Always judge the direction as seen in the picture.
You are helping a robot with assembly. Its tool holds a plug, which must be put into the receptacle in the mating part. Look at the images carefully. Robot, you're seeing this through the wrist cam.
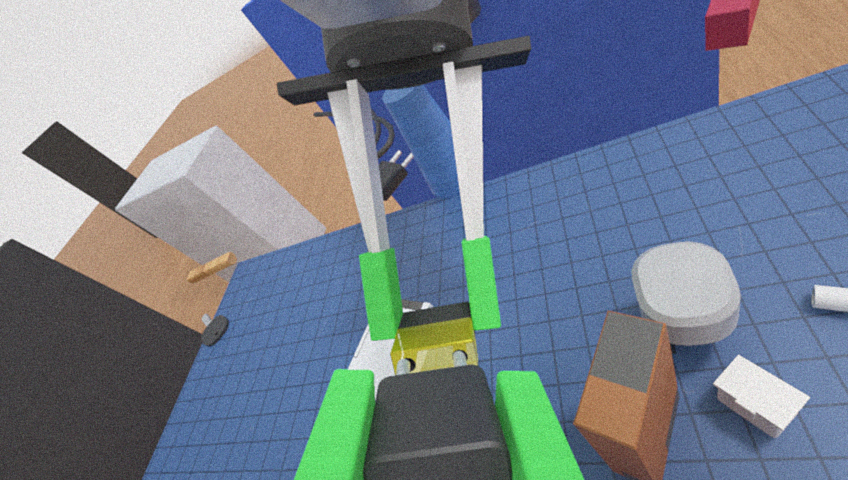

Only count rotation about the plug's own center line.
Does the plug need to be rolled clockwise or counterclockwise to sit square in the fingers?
Clockwise
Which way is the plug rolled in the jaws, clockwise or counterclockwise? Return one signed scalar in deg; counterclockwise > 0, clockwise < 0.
9
